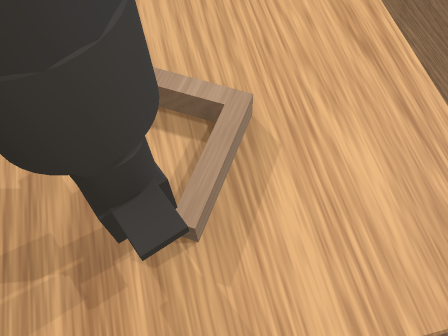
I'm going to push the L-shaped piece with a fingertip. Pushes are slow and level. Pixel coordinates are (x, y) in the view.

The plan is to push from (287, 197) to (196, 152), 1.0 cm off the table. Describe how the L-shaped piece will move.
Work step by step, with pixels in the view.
In the view, it goes mostly left.
The center of mass is at (193, 126).
The push's line passes below the center of mass.
Pushing left, below the center of mass, turns it clockwise.
Answer: It slides, and turns clockwise by about 15° (seen from above).
